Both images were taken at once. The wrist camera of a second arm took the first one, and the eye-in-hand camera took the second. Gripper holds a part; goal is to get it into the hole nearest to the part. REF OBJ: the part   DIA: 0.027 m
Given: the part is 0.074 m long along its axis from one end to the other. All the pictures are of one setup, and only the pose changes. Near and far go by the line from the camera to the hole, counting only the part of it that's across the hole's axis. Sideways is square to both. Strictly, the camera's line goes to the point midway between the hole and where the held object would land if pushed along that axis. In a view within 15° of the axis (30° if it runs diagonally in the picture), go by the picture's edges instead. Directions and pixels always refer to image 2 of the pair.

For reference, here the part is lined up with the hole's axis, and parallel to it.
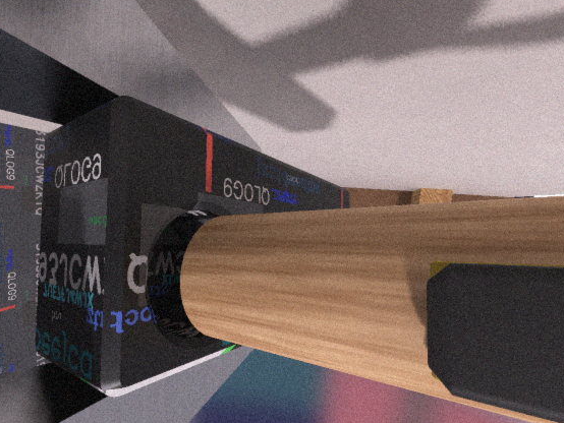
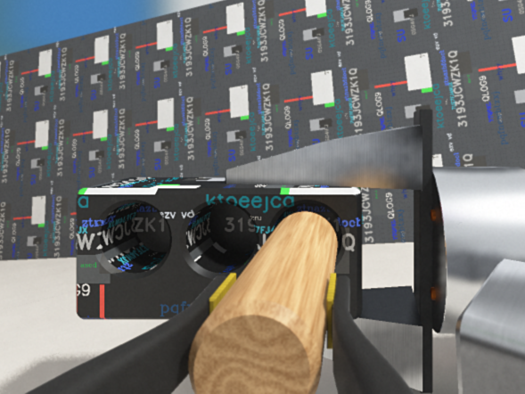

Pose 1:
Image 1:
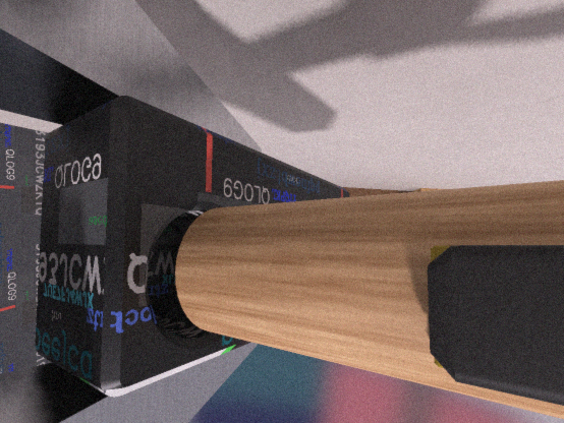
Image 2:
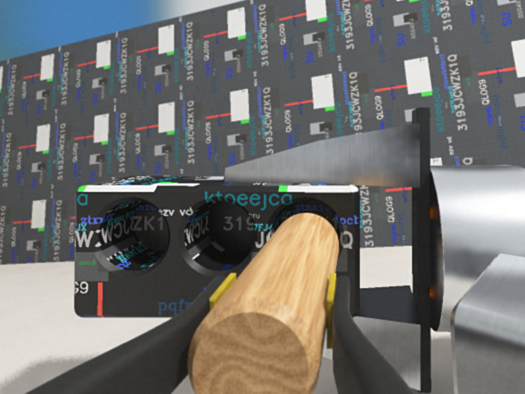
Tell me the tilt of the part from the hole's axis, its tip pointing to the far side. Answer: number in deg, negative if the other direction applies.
0
